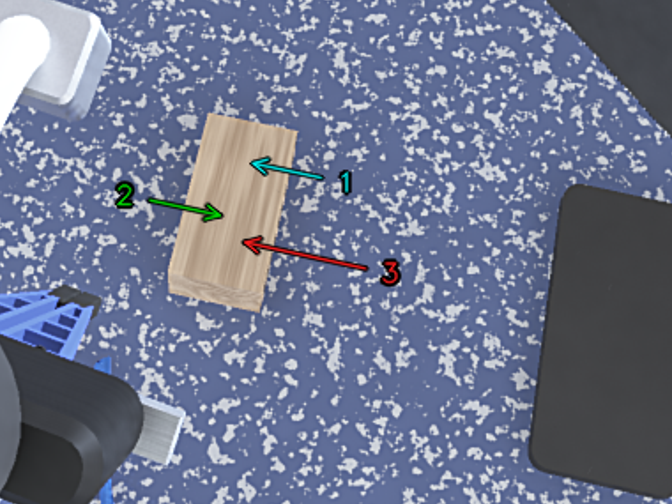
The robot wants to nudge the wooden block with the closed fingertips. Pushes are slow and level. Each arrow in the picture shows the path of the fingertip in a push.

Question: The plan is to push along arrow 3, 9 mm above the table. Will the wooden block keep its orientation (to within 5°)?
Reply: No.

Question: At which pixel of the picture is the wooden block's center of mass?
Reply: (233, 211)

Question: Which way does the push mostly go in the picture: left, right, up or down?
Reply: left

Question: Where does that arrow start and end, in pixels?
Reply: From (365, 268) to (245, 242)
